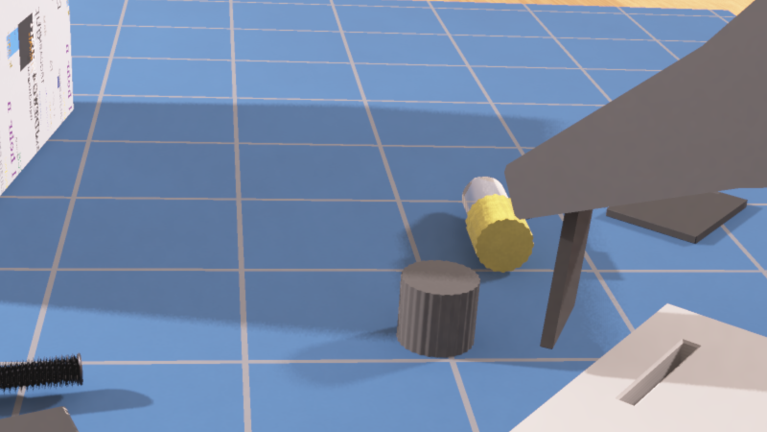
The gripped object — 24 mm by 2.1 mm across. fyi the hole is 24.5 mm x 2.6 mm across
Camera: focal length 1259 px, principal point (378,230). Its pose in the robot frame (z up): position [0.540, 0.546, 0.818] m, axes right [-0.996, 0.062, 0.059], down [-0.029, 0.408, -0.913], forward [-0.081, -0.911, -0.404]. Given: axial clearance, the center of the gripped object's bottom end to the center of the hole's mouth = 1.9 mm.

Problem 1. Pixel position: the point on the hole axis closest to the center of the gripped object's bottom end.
(661,360)
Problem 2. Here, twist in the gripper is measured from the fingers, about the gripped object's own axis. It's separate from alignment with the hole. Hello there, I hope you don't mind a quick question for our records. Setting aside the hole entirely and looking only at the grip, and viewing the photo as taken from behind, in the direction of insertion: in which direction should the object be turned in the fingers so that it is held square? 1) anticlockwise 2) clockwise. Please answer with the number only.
2
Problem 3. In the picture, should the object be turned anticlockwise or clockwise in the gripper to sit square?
clockwise
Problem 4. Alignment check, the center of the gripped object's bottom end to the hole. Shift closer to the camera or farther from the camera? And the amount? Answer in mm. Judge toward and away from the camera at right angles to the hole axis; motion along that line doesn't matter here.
6.1 mm closer
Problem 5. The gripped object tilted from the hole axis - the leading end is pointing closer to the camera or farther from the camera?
closer
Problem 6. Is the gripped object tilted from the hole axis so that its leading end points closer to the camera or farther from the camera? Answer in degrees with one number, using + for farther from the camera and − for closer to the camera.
-8
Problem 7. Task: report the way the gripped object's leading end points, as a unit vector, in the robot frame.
[0.09, 0.13, -0.99]
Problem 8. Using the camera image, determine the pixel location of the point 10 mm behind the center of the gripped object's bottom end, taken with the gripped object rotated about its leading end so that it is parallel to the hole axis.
(565,271)
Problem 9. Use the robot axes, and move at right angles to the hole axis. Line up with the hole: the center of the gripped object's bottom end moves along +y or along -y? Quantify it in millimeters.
10.9 mm +y
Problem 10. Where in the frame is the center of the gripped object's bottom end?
(557,325)
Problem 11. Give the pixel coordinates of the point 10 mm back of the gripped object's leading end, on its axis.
(568,269)
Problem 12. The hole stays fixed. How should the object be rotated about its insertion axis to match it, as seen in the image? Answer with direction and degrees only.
clockwise 19 degrees
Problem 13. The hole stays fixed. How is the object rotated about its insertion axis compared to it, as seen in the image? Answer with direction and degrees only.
counterclockwise 19 degrees
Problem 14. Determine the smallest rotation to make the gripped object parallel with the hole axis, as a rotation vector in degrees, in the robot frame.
[-7, 5, 0]
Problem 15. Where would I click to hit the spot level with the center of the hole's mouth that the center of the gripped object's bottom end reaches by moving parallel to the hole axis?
(556,335)
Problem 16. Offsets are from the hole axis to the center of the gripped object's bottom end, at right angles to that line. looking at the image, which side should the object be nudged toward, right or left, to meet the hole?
right
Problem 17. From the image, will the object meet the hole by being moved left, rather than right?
No
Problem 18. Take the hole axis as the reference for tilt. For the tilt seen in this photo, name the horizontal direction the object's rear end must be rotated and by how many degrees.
Left, 3°
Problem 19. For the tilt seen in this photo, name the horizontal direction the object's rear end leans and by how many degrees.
Right, 3°
